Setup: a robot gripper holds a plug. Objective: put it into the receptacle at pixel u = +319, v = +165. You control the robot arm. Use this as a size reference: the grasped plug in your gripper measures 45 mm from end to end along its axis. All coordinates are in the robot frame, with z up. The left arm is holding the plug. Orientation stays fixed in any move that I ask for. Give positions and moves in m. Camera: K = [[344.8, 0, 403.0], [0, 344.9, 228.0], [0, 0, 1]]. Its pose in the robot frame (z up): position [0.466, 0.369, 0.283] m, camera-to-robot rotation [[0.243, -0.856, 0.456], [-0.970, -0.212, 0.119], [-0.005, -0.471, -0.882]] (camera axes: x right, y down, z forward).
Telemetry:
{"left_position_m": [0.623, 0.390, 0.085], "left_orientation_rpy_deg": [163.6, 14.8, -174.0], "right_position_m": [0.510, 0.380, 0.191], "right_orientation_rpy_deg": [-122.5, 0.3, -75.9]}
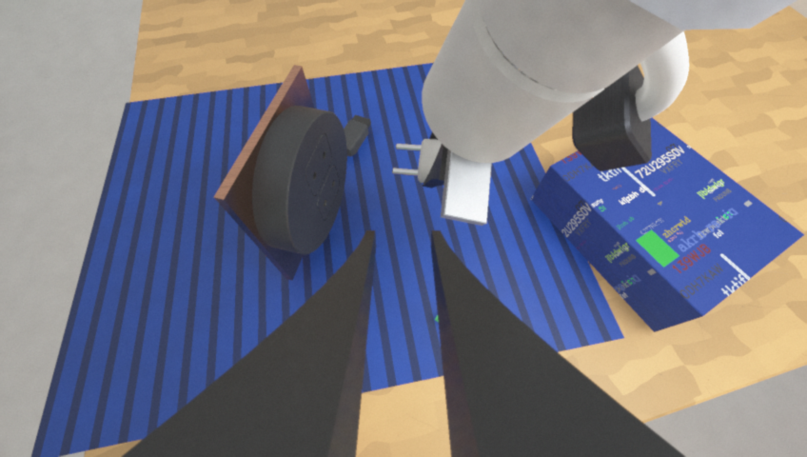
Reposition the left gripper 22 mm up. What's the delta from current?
[0.000, 0.000, 0.022]

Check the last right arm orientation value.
[-122.5, 0.3, -75.9]
